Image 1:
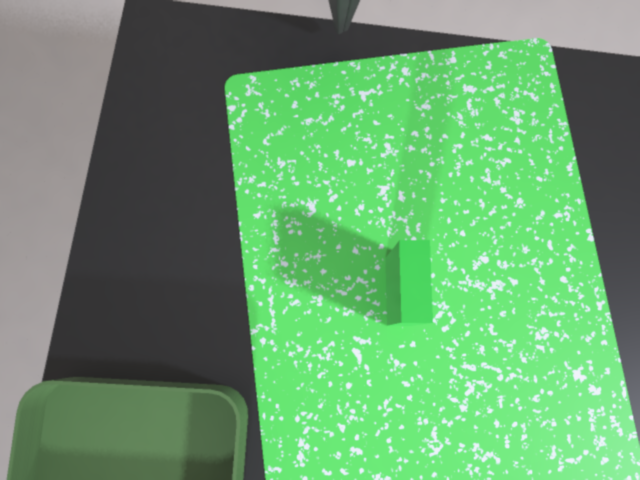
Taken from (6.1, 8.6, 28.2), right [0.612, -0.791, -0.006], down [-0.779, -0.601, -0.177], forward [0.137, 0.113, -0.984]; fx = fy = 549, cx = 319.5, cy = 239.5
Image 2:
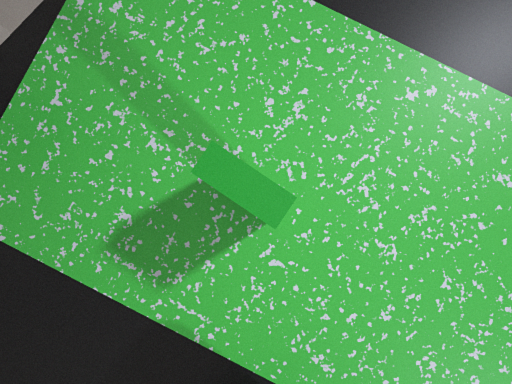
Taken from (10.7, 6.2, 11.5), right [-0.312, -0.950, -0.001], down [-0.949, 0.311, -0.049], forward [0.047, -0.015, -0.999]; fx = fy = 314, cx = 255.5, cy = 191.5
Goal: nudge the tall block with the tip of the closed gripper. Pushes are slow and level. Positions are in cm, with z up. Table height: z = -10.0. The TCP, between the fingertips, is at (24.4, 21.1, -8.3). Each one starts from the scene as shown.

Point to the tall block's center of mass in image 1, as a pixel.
(406, 286)

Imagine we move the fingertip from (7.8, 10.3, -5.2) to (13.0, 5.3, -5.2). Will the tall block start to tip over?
Yes

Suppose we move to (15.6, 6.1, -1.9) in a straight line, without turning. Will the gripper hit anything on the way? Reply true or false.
false

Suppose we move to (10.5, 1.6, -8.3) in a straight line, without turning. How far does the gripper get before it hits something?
About 15.9 cm

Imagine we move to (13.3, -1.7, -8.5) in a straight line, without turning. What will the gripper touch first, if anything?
Nothing
